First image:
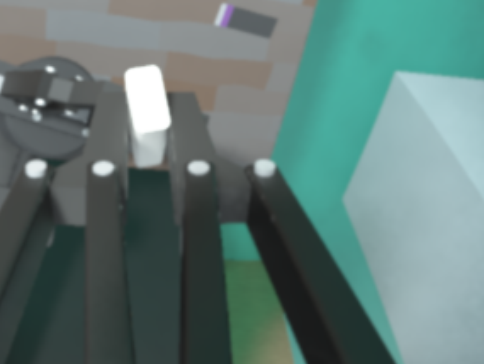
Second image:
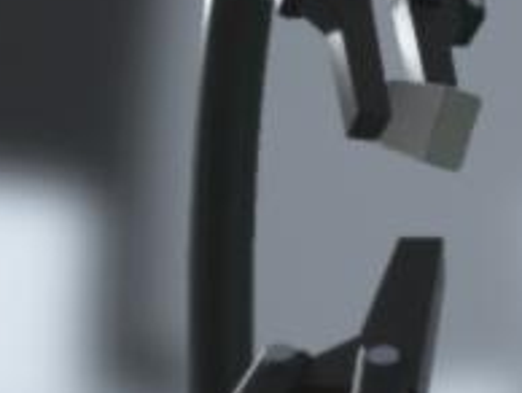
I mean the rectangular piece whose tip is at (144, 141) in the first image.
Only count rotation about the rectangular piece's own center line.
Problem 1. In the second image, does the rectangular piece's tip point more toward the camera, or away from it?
toward

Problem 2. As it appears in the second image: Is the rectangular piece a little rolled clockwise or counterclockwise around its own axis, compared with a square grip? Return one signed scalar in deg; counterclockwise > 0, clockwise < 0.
-10
